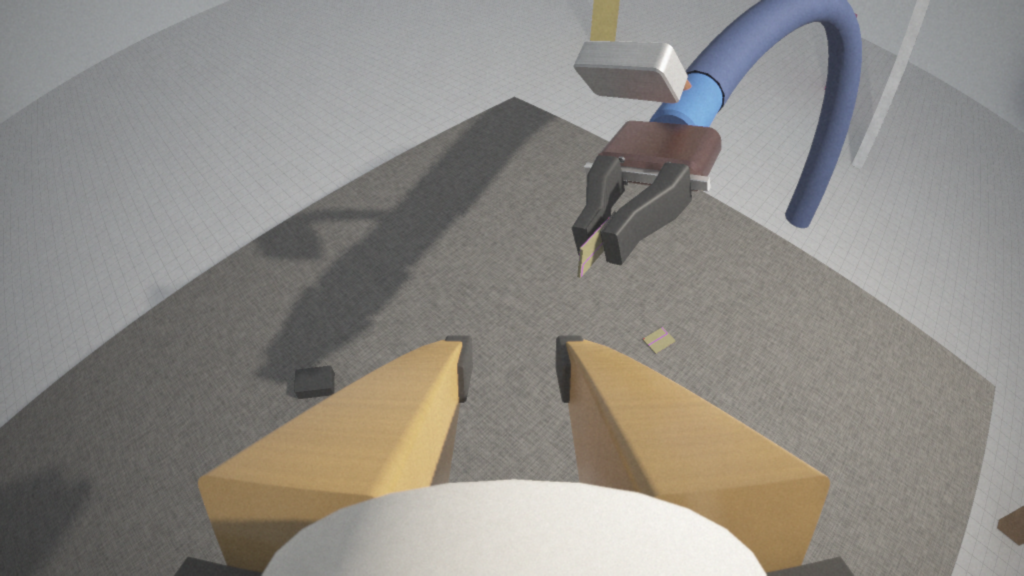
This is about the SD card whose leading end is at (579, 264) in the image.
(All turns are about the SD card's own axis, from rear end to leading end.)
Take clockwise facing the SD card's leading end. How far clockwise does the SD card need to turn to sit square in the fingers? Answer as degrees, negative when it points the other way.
-17
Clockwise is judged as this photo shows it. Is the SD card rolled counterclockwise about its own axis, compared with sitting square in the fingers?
no
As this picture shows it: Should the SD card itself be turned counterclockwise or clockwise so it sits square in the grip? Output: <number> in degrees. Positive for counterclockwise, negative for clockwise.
17
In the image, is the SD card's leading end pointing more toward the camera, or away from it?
toward
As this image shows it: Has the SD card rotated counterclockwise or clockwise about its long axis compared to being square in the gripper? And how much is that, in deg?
clockwise, 17°
